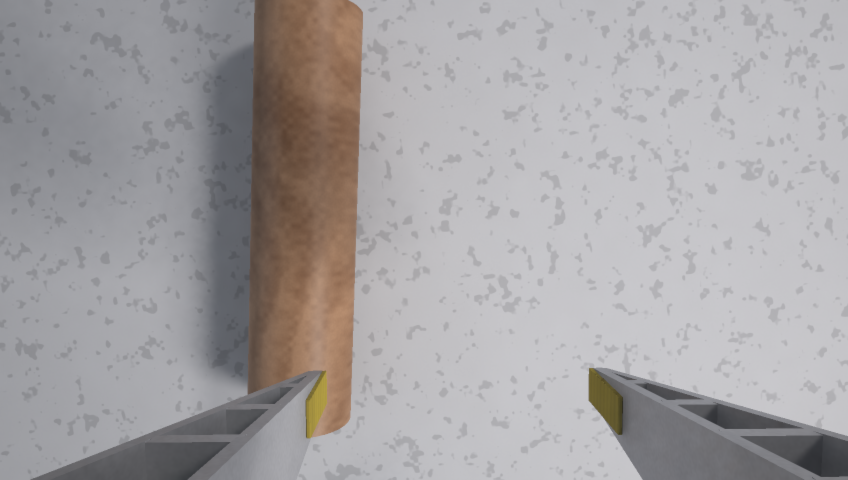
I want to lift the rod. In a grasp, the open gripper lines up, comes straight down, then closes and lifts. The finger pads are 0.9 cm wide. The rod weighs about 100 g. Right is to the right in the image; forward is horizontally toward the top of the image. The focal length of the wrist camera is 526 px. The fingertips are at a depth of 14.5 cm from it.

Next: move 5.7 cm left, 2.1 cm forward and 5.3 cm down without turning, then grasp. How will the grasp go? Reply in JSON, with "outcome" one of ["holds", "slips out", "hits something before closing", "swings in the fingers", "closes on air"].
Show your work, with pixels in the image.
Open fingertips: [197, 282] and [390, 281]
Their height above the table: 1.9 cm
Way in: clear.
The fingers overlap it by 1.9 cm from their tips.
Width at the pads: 3.8 cm
Once gripped, the pads press on it about 5° from head-on.
Weight: about 100 g
Center of mass: [304, 218], 2.4 cm horizontally from the middle of where it's gripped
The pads can hold that.
Answer: {"outcome": "holds"}

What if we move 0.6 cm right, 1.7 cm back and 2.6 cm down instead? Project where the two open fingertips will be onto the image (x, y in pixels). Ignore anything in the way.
[361, 409] and [581, 407]

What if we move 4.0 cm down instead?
[347, 347] and [551, 345]
